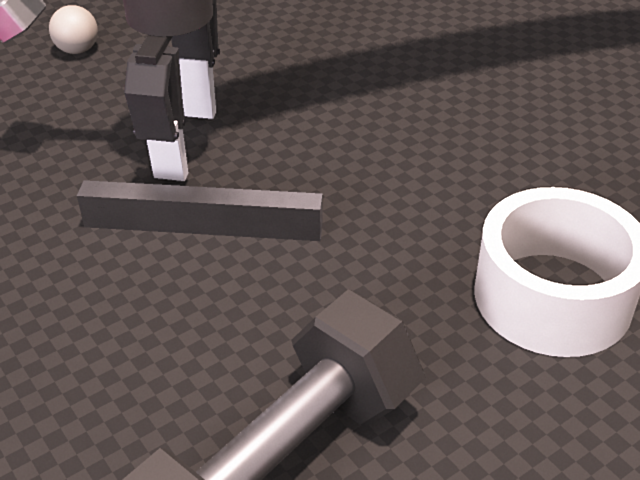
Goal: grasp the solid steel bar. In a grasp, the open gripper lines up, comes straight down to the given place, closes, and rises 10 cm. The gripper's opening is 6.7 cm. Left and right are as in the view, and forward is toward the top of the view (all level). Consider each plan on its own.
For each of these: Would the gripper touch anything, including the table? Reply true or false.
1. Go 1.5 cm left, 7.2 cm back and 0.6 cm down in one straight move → true
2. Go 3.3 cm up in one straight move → false
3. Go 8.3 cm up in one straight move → false
